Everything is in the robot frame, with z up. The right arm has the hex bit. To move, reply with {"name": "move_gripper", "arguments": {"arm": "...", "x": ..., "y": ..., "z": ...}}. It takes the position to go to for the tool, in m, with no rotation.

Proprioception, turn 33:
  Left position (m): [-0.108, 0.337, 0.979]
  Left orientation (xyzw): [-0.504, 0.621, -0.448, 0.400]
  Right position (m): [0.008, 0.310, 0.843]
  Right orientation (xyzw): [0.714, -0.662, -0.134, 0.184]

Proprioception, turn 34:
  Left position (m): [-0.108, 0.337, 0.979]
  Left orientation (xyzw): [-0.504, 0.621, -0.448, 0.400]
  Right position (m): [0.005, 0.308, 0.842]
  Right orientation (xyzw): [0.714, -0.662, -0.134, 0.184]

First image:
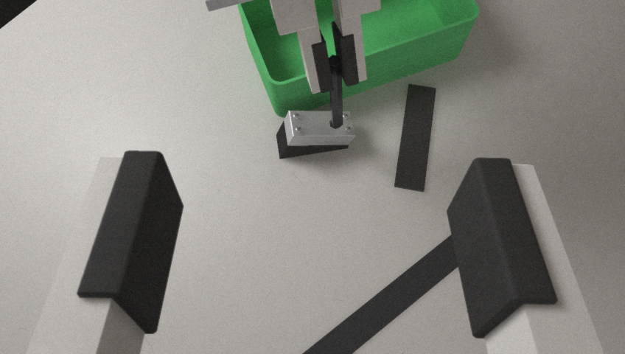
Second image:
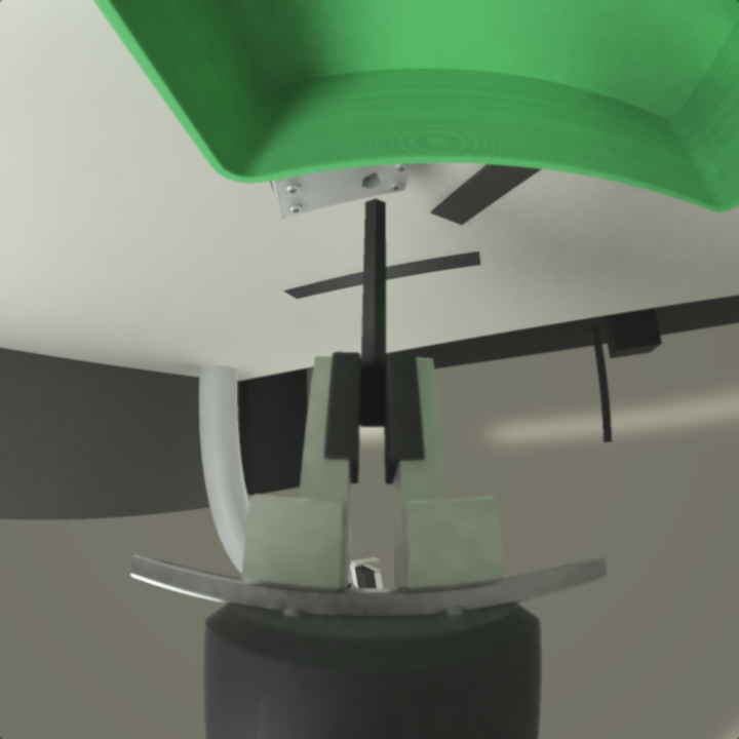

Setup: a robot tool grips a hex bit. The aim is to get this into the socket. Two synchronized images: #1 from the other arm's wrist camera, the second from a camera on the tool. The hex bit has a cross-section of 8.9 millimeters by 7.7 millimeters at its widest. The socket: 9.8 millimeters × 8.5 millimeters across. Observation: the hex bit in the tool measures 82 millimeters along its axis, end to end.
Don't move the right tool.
{"name": "move_gripper", "arguments": {"arm": "right", "x": 0.005, "y": 0.308, "z": 0.842}}
